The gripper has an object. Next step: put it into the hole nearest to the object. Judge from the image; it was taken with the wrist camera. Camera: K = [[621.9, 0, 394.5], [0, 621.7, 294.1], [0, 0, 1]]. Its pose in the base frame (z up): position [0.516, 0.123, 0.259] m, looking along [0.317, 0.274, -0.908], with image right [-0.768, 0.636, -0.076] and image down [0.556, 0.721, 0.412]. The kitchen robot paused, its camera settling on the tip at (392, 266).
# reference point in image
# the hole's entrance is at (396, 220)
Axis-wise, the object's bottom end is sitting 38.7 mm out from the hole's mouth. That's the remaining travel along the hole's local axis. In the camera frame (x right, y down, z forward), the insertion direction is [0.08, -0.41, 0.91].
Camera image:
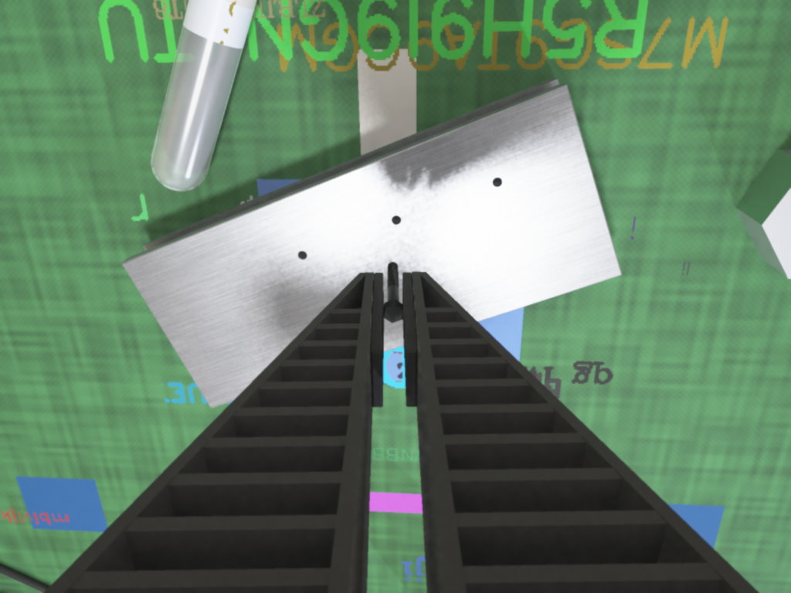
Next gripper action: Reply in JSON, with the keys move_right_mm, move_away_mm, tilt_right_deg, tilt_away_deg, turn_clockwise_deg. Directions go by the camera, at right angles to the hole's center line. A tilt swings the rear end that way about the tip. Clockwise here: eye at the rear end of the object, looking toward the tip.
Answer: {"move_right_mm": -2.1, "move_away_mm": -0.5, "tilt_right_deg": -5, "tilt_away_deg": -1, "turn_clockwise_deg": 0}
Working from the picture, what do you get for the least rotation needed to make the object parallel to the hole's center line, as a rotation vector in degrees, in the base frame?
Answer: [4, 3, 0]
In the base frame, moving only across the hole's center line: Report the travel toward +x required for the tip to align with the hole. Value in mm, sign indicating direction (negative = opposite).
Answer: 1
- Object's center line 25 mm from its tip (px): (393, 308)
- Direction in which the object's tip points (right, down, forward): [-0.01, -0.44, 0.90]
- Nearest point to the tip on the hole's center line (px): (385, 263)
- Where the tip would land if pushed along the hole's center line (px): (402, 222)
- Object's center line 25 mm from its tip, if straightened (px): (384, 305)
